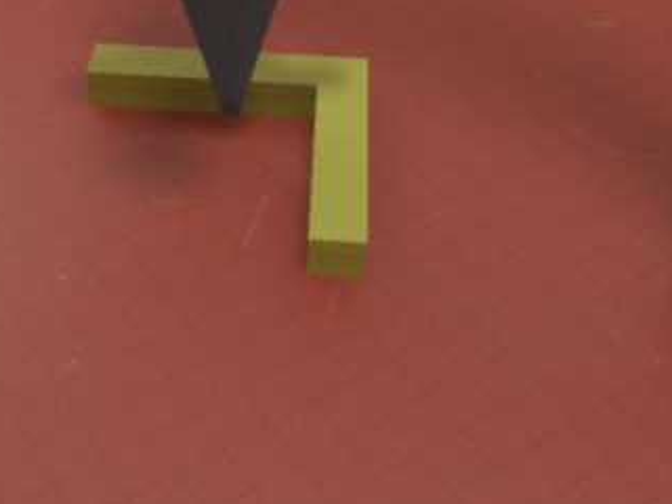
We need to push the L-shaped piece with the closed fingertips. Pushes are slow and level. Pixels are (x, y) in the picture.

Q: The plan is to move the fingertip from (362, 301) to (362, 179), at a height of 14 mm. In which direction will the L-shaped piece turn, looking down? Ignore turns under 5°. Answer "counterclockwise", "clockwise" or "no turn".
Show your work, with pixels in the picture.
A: In the picture, it goes mostly up.
The center of mass is at (274, 120).
The push's line passes right of the center of mass.
Pushing up, right of the center of mass, turns it counterclockwise.
Answer: counterclockwise
